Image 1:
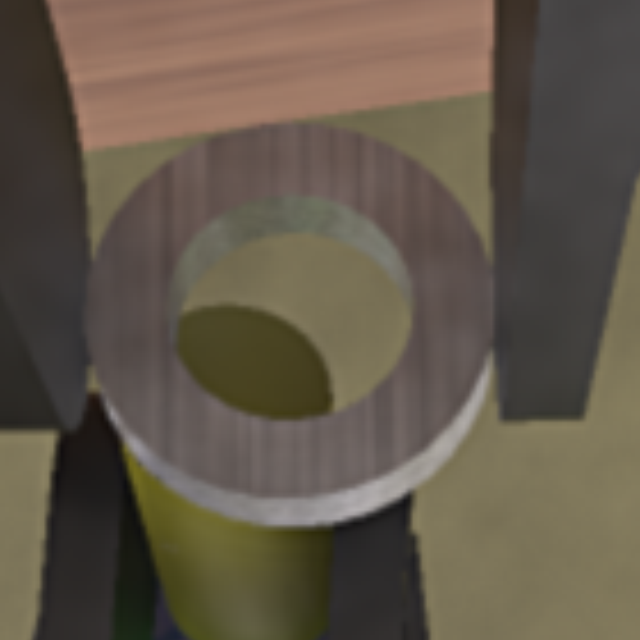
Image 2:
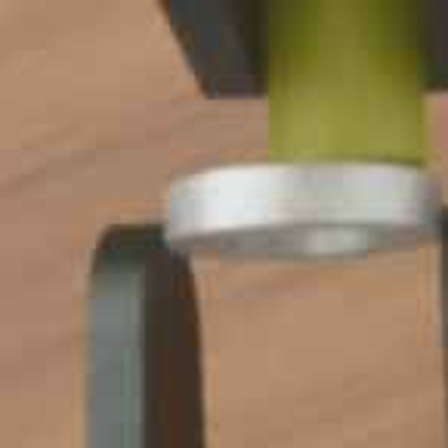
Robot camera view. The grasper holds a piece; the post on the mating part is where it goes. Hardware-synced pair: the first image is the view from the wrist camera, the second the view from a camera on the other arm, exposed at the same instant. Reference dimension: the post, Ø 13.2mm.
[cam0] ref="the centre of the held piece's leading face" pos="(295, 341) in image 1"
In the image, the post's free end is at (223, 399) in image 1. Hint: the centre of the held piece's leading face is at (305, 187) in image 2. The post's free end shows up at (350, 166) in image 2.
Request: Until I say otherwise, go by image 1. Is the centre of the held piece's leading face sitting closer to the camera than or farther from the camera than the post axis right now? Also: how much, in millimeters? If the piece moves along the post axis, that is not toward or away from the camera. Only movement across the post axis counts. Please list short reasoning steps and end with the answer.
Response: Image 1: leading end at (295, 341), post at (223, 399)
Image 2: leading end at (305, 187), post at (350, 166)
Let g be the gap along the axis, d the offset away from image 1's camera, and s the offset to the right in image 1
s ≈ 4.8 mm
In image 1 it looks 2.7 mm out along the axis: 0.49 g + 0.87 d - 0.03 s = 2.7
In image 2 it looks 1.6 mm out along the axis: 1.0 g + 0.09 d + 0.02 s = 1.6
Solving: g = 1.3 mm, d = 2.6 mm
Final answer: Farther, 2.6 mm

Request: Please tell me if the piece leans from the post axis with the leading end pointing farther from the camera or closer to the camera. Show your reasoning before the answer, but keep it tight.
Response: If it were straight, the piece would be seen about 31° from end-on
It's seen about 25° from end-on
Its tail end leans 31 - 25 = 6° closer to the camera, so its leading end points farther from the camera
Final answer: Farther

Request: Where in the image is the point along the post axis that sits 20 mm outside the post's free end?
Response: (189, 210)

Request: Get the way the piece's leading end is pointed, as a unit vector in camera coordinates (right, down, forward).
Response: [-0.01, 0.26, 0.97]

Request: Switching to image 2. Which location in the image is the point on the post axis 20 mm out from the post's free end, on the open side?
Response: (361, 408)

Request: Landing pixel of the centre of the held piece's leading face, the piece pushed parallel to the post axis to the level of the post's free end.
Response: (304, 172)

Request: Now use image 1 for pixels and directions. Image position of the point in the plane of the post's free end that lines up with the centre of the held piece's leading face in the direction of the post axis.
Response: (296, 351)

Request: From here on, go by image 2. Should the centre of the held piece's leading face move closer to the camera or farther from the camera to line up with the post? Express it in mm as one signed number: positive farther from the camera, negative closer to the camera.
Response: -3.8
